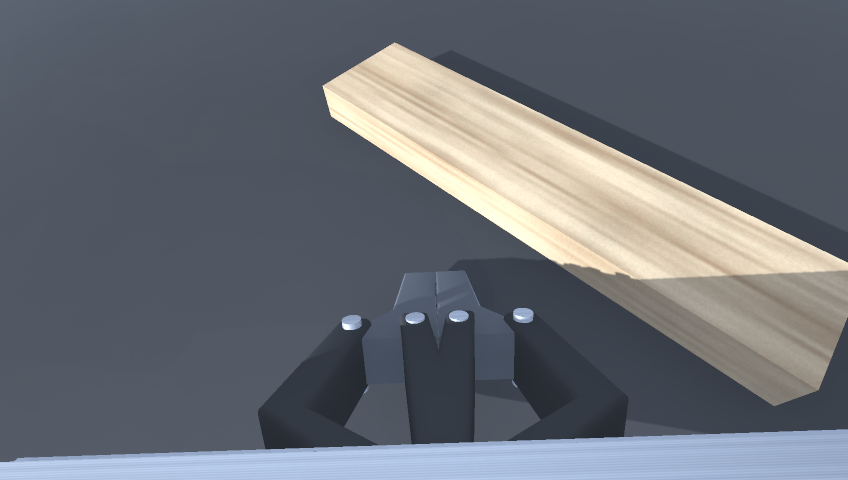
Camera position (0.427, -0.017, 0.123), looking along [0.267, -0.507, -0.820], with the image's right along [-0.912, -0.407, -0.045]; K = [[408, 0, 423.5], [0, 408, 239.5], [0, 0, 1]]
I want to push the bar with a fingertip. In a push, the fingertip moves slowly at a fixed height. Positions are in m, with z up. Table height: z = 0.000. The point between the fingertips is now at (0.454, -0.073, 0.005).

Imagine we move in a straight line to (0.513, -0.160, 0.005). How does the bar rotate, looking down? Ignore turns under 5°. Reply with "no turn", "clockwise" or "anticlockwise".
clockwise
